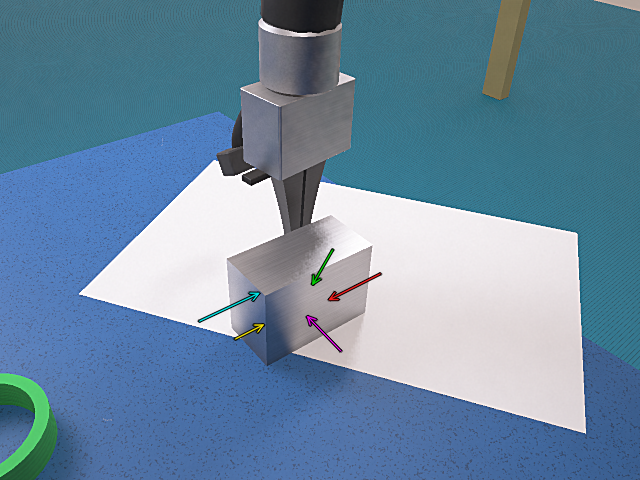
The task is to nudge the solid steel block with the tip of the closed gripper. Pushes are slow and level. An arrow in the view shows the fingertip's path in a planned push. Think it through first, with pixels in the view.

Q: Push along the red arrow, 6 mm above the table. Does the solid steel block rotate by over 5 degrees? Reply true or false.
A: Center of mass: (300, 287)
Path: (380, 273) to (329, 299)
The line of the push goes through the center of mass.
That leaves almost no lever to turn it.
Answer: false
